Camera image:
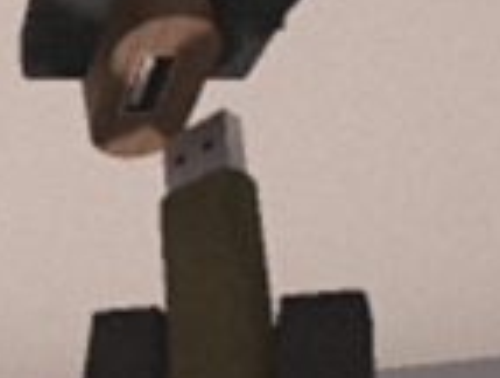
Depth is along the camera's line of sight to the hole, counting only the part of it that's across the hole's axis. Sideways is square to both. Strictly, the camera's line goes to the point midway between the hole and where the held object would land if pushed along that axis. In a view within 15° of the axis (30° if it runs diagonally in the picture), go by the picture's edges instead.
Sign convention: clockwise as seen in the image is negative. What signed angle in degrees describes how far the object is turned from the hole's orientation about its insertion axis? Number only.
-35
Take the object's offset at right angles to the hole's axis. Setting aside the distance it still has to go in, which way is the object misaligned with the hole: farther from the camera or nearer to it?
Farther
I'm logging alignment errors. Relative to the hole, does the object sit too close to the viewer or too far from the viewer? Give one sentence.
It sits too far from the viewer.
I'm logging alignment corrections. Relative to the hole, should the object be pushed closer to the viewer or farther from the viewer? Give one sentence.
It should be pushed closer to the viewer.
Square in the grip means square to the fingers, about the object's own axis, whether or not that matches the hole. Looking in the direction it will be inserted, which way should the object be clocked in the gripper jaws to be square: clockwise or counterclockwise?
Clockwise
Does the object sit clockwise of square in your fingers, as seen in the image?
No
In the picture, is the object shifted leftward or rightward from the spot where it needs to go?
It's shifted rightward.
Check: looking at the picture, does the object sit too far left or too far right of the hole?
Too far right
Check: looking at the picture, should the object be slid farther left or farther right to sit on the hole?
Farther left
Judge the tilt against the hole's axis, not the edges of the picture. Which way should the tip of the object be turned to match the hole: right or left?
Left
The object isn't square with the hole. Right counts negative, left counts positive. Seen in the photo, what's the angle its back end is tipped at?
6°
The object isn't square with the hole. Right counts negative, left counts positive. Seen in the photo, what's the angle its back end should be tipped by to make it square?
-6°
